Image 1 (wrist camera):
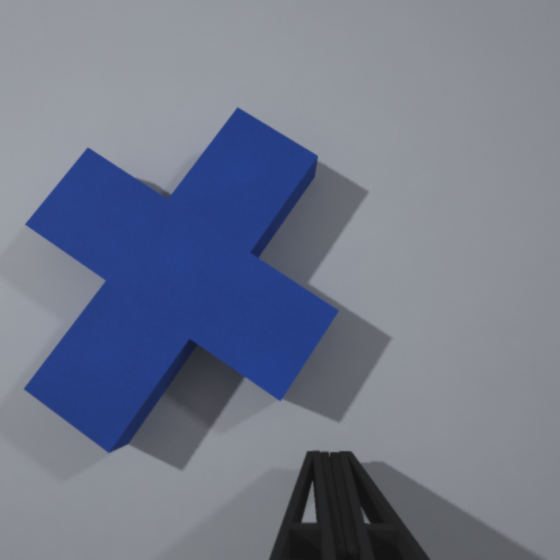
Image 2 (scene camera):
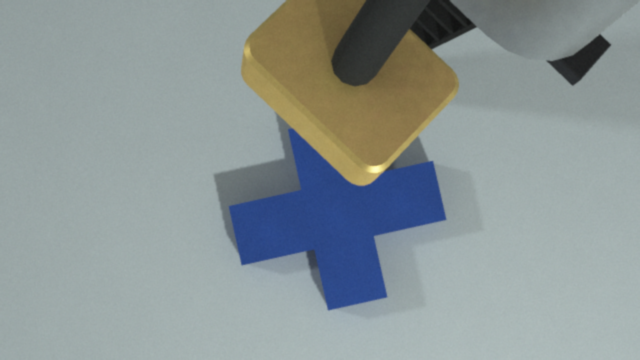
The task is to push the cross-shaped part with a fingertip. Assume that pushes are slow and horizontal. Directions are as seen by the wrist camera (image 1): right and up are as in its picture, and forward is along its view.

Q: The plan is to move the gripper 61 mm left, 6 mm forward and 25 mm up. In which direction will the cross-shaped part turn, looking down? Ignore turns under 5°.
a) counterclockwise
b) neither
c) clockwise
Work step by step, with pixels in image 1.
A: The push goes from [329, 463] to [95, 361].
In image 1, it goes mostly left.
The center of mass is at [183, 272].
The push's line passes below the center of mass.
Pushing left, below the center of mass, turns it clockwise.
Answer: c

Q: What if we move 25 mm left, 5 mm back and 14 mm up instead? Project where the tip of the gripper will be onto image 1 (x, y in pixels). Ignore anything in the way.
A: [229, 411]

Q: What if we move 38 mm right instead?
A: [481, 463]

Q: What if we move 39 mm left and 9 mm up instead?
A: [174, 427]
